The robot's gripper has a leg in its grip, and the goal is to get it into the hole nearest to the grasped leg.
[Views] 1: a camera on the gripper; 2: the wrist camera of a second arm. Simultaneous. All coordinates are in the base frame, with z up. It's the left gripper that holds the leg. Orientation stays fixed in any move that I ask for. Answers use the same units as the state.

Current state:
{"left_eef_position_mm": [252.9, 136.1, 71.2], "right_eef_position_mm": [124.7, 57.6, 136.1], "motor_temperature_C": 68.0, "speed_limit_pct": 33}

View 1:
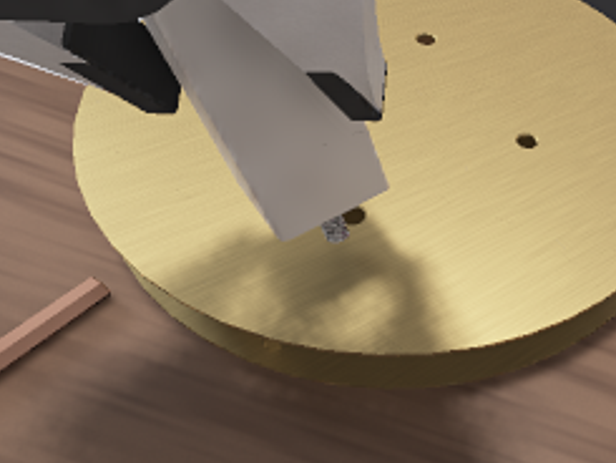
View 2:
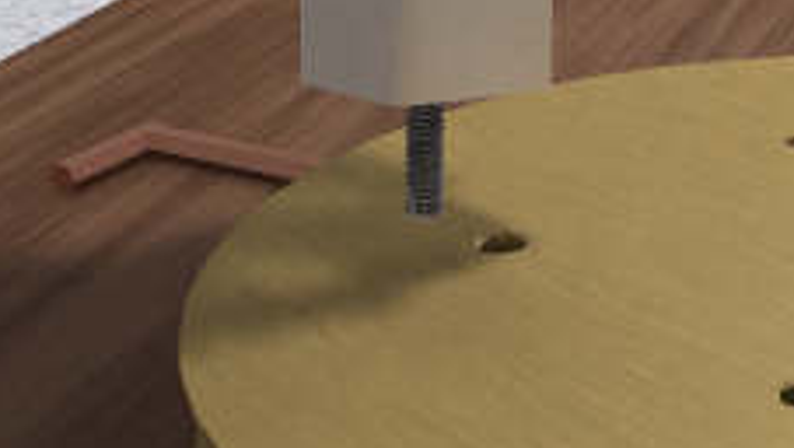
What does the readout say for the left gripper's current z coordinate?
71.2 mm
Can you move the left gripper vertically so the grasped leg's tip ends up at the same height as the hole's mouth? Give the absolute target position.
[252.9, 136.1, 66.9]
